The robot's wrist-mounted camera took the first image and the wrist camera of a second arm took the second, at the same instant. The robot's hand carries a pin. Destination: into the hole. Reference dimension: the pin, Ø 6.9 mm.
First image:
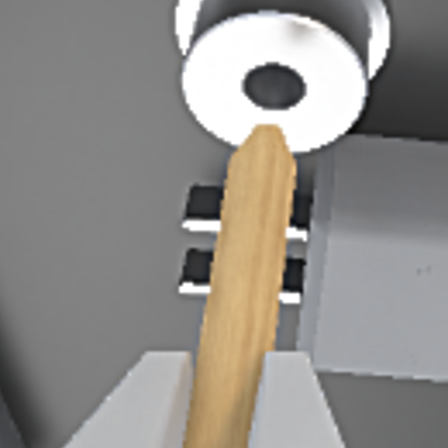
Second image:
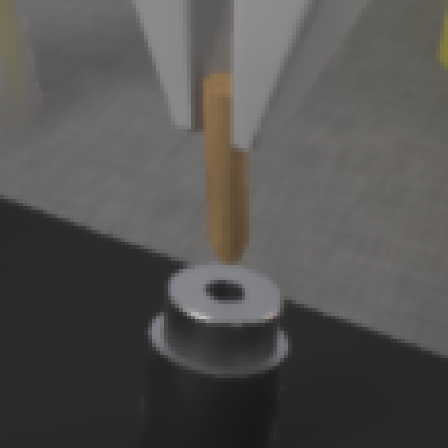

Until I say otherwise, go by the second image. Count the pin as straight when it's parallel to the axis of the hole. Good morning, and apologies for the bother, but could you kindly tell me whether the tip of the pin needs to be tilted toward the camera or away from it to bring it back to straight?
Toward

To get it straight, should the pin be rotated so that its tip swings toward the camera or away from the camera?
Toward the camera

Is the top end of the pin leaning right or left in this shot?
Left.

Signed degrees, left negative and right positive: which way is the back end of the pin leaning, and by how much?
-8°
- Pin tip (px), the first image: (267, 130)
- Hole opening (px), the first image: (274, 87)
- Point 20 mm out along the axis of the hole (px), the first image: (251, 231)
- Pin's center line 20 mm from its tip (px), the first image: (241, 314)
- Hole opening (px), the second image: (225, 291)
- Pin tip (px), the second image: (230, 258)
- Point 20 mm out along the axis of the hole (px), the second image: (239, 188)
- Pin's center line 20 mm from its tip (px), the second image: (226, 164)
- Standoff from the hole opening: 6.5 mm
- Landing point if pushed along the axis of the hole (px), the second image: (225, 291)
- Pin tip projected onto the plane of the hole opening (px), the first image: (274, 87)
